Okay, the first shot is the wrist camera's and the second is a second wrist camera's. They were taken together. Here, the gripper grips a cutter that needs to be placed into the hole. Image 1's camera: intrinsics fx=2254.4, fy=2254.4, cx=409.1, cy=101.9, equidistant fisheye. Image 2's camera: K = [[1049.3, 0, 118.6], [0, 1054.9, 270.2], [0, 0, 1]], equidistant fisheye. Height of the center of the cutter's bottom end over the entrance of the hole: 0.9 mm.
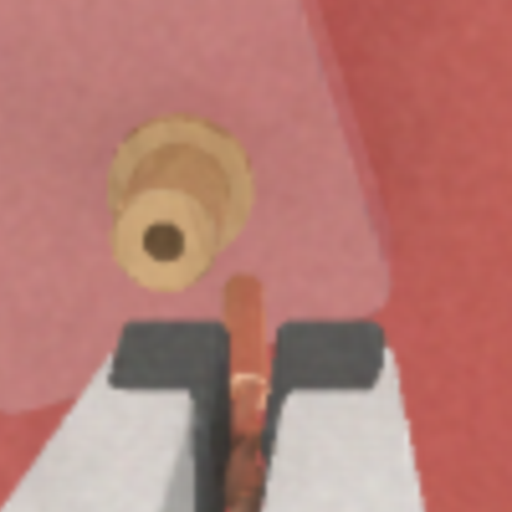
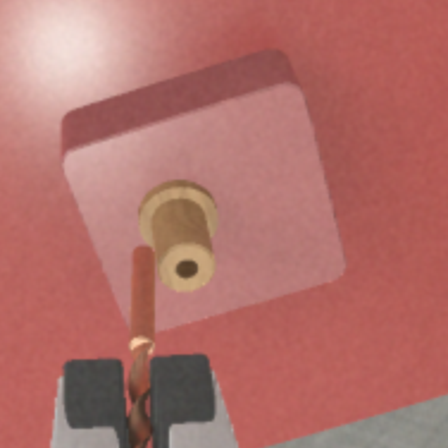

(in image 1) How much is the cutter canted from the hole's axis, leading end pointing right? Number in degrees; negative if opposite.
-4
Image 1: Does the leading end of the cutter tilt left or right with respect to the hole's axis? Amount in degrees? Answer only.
left, 4°
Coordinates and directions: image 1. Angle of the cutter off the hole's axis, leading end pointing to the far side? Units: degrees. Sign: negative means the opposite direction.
1
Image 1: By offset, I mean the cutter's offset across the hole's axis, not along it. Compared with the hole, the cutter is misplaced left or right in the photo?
Right
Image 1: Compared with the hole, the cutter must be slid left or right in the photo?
Left
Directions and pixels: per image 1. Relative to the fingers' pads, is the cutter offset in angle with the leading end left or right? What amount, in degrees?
left, 4°
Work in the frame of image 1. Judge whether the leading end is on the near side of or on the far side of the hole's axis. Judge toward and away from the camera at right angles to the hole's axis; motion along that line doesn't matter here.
far side
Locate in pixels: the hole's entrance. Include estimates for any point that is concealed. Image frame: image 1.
(163, 242)
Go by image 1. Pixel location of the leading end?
(243, 290)
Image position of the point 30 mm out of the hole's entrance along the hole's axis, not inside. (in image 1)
(120, 385)
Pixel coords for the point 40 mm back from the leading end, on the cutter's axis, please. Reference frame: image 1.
(249, 503)
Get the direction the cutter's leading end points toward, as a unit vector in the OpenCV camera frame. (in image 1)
[-0.08, -0.28, 0.96]
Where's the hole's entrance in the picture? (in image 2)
(186, 269)
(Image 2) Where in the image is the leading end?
(143, 253)
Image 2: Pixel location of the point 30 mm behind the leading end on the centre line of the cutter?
(140, 389)
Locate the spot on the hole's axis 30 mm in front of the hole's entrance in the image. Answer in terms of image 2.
(209, 403)
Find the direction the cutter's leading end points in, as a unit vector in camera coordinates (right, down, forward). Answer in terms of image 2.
[0.03, -0.59, 0.81]
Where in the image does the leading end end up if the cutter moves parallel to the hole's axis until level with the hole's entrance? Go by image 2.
(143, 249)
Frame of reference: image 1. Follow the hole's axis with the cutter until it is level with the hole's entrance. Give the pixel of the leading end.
(244, 286)
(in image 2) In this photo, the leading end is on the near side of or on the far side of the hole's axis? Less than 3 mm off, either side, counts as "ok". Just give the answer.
near side
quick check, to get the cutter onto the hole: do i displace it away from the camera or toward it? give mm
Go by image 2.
away from the camera, 4.7 mm
